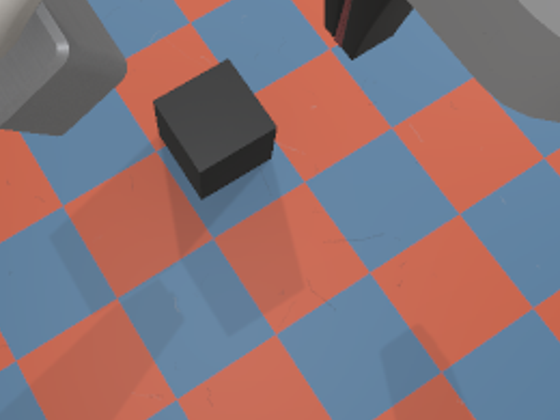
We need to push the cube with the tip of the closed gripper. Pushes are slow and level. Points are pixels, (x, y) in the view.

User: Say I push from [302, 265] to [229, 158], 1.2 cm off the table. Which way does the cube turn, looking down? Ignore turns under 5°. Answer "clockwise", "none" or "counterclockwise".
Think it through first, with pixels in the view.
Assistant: In the view, it goes mostly up.
The center of mass is at [214, 130]. Projected to the push's height, it's at [214, 135].
The push's line passes through the center of mass.
Pushing up, through the center of mass, slides it with almost no turn.
Answer: none
